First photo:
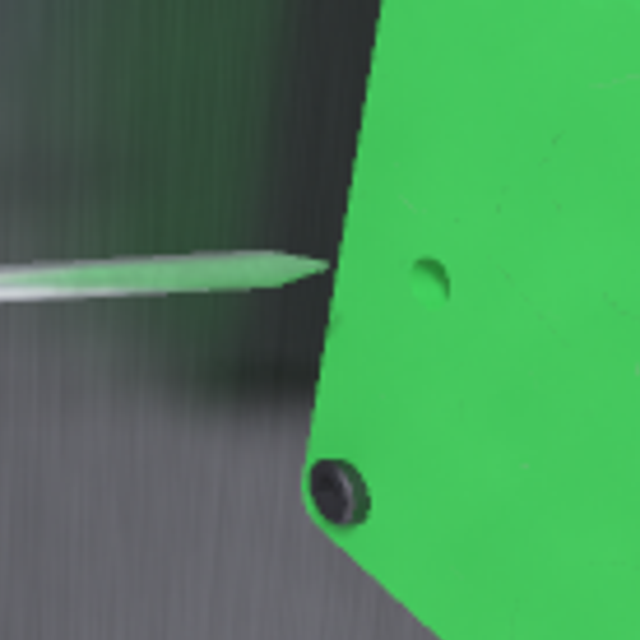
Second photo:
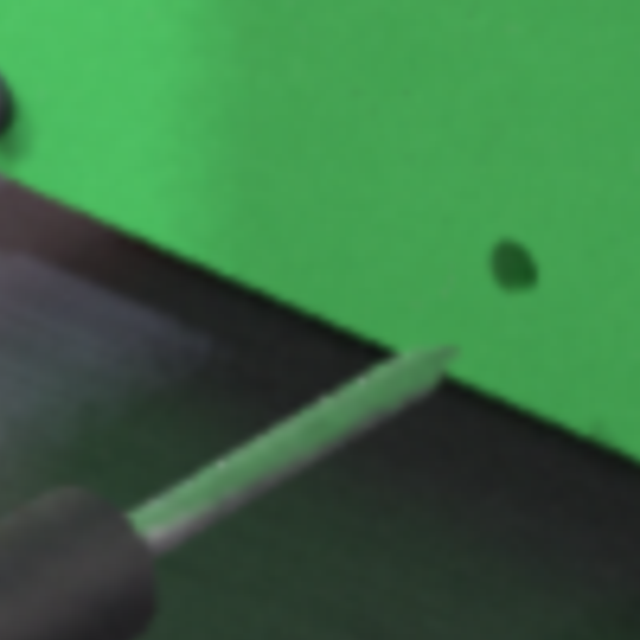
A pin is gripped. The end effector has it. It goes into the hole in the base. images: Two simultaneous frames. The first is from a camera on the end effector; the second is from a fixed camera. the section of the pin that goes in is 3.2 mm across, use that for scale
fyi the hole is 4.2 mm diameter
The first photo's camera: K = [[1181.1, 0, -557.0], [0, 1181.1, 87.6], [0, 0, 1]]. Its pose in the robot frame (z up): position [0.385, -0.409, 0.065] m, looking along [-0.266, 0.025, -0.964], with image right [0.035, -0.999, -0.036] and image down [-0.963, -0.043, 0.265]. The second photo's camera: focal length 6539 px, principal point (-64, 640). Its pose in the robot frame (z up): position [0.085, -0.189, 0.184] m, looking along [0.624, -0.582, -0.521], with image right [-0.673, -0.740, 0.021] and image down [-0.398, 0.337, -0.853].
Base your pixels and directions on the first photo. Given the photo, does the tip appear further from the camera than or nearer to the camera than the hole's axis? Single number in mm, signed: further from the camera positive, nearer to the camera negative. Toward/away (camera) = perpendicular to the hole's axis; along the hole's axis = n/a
3.6

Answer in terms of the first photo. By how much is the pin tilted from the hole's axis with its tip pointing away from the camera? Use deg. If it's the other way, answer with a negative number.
-1

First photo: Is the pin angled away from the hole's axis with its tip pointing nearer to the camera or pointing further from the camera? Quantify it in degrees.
1° nearer

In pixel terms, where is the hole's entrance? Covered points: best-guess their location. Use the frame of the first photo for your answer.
(429, 282)

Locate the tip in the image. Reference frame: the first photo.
(326, 265)

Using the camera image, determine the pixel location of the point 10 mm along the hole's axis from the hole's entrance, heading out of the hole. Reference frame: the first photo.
(302, 285)

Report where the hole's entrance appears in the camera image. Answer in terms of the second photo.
(513, 269)

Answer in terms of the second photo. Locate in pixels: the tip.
(459, 347)

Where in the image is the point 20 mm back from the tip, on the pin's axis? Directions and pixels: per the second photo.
(276, 456)

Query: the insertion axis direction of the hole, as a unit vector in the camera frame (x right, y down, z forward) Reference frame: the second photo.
[0.68, -0.37, 0.63]

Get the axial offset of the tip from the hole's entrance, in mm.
5.5

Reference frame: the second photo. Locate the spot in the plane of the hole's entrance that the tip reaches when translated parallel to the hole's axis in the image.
(510, 319)

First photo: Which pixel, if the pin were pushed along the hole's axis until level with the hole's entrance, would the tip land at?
(394, 263)
